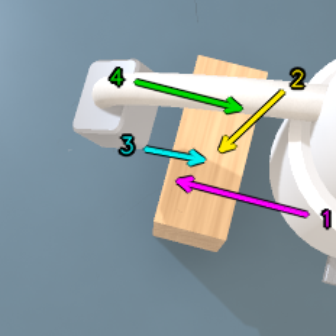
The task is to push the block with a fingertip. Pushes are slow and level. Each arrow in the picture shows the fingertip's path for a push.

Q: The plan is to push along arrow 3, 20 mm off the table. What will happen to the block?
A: It slides along with almost no turn.
